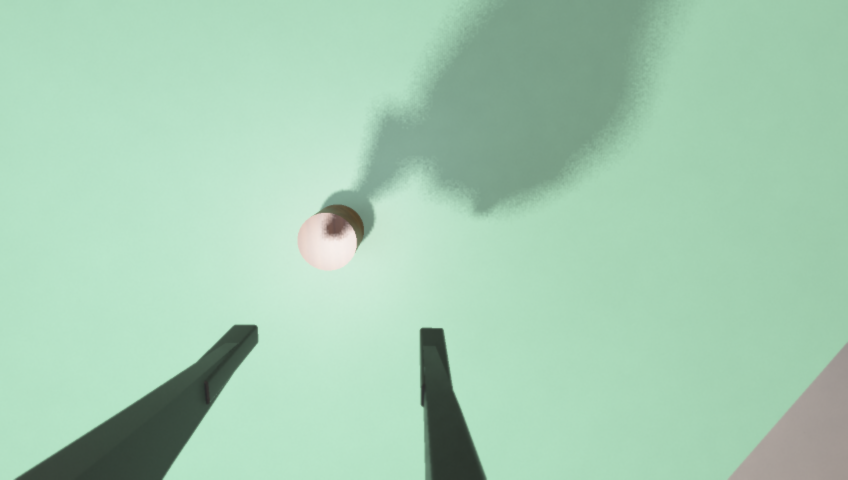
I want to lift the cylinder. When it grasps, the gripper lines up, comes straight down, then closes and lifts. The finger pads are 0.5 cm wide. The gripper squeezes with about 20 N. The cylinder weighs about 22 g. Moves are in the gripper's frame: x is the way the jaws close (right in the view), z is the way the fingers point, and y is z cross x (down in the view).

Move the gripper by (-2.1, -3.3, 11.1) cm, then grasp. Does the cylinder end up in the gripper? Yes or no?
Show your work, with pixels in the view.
Open fingertips: (285, 207) and (384, 210)
Their height above the table: 1.9 cm
Way in: clear.
The fingers overlap it by 1.9 cm from their tips.
They meet a corner or a slope.
That's too steep for friction to hold.
Answer: No

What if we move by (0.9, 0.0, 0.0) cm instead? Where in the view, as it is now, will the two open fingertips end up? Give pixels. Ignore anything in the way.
(281, 334) and (441, 336)

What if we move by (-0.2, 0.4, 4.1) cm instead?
(284, 304) and (413, 306)
